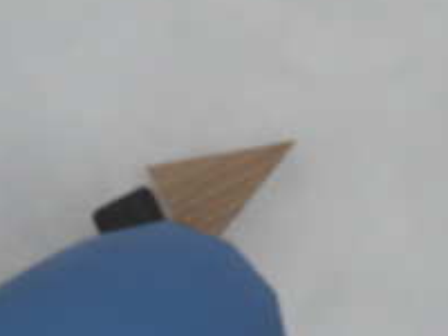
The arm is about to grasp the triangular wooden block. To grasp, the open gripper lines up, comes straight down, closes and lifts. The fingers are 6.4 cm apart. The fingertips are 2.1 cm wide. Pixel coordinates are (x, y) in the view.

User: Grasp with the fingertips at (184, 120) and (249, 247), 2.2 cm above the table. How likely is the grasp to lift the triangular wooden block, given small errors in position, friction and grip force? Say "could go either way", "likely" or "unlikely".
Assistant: could go either way
